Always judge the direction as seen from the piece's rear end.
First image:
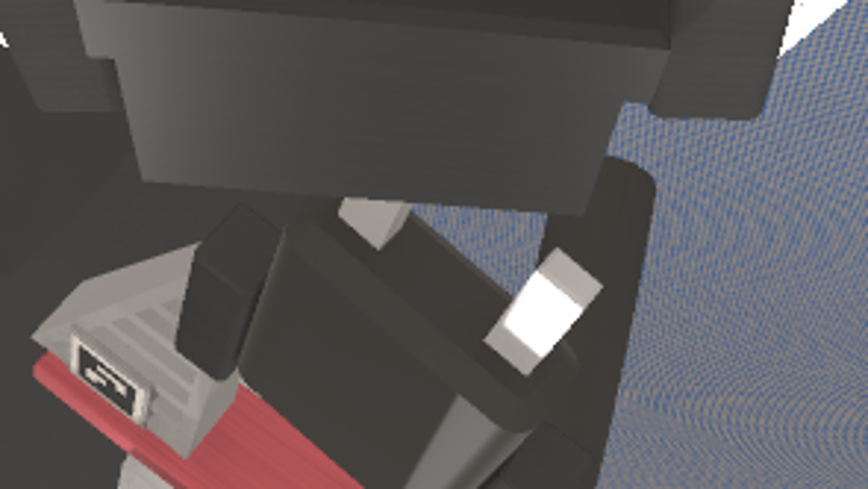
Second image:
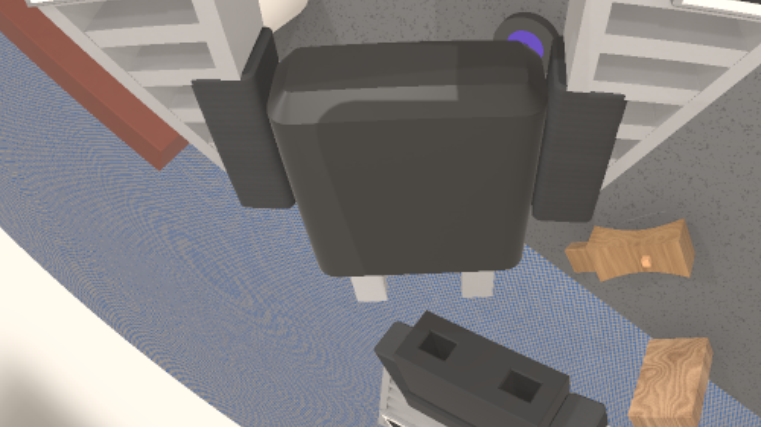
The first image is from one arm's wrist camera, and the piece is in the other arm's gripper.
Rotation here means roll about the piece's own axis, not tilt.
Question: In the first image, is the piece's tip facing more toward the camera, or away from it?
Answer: toward

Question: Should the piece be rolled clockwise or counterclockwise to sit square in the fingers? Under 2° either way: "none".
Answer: clockwise

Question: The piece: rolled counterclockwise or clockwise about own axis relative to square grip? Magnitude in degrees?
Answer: counterclockwise, 6°
